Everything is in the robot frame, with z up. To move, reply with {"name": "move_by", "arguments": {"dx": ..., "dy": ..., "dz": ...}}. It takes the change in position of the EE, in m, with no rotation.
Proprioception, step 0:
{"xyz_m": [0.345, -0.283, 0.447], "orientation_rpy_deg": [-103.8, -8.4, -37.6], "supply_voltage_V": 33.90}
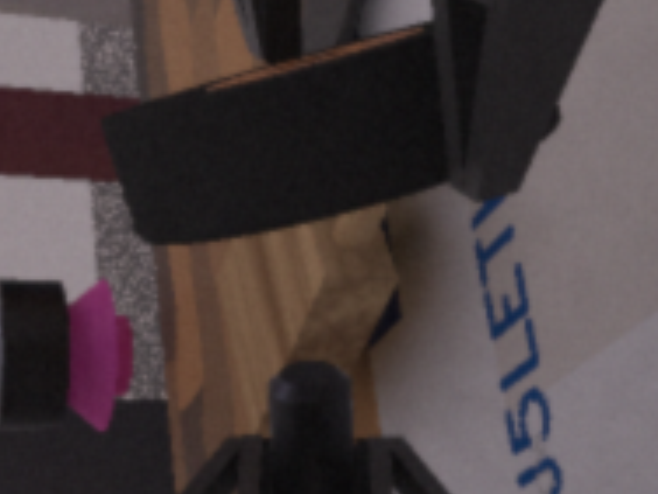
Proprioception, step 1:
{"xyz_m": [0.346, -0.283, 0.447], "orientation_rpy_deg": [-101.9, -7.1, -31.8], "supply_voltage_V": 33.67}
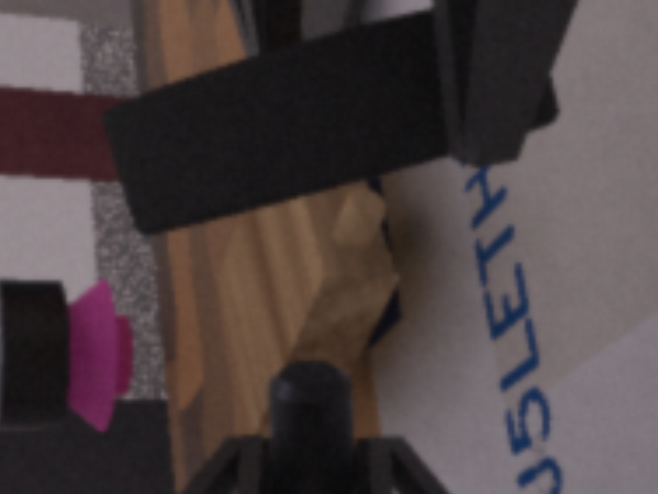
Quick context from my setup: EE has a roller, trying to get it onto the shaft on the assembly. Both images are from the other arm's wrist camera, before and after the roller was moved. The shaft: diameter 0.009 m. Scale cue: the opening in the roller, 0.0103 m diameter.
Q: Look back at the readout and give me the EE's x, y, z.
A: [0.346, -0.283, 0.447]

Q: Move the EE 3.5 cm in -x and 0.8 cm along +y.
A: {"name": "move_by", "arguments": {"dx": -0.035, "dy": 0.008, "dz": 0.000}}

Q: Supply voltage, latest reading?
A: 33.67 V

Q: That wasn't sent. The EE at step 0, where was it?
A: [0.345, -0.283, 0.447]
